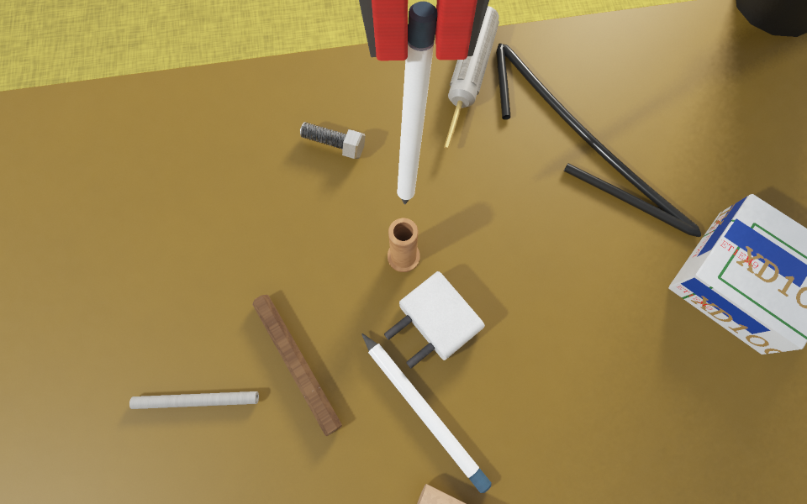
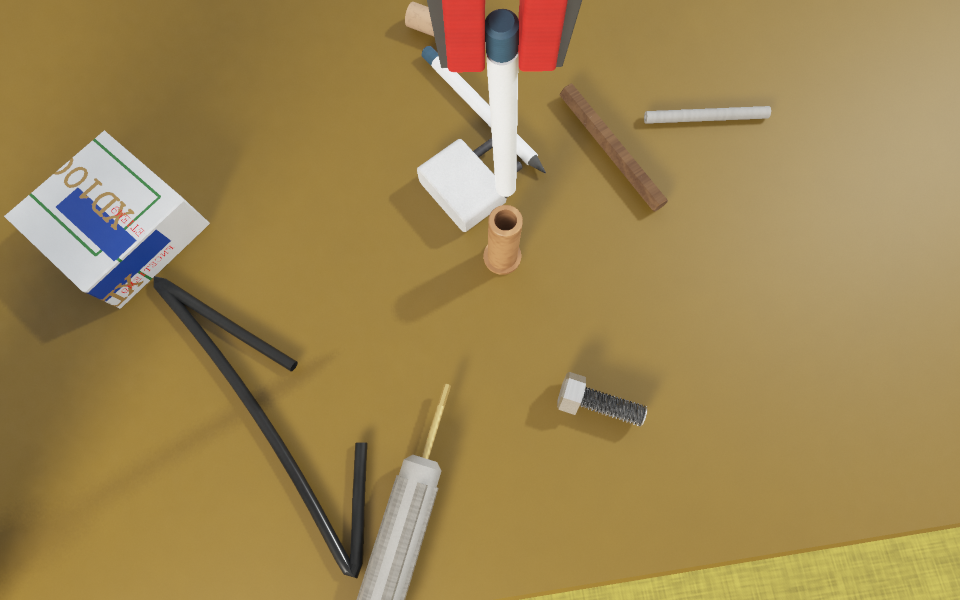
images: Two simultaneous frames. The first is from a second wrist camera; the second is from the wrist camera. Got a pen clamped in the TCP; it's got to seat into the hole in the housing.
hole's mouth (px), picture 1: [403, 231]
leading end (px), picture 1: [404, 203]
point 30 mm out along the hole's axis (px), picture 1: [402, 208]
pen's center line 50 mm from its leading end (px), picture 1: [411, 133]
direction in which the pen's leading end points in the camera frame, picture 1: [-0.04, 0.39, 0.92]
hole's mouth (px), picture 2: [505, 220]
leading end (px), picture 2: [506, 197]
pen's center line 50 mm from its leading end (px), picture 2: [504, 134]
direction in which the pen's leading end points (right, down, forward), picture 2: [0.06, 0.19, 0.98]
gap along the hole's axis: 27.0 mm
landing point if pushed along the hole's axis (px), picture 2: [503, 227]
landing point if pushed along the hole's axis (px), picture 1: [404, 225]

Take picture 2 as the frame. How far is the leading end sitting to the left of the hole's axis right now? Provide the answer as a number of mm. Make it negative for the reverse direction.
0.6

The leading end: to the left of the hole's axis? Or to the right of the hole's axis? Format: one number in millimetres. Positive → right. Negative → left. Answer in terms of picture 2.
-0.6

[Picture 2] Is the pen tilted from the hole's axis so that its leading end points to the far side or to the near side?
far side

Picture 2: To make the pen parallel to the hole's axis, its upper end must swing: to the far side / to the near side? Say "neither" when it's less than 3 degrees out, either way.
far side

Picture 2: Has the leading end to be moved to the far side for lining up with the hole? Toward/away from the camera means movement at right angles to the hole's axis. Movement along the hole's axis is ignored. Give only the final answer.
yes

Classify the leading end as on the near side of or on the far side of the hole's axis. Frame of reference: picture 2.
near side

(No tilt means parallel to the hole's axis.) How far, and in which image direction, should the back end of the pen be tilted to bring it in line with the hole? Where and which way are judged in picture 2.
2° to the right

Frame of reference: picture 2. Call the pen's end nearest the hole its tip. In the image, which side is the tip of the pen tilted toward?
Right

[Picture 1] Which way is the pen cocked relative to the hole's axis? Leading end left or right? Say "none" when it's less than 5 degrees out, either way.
none

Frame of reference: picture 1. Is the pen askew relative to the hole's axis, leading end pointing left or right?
left
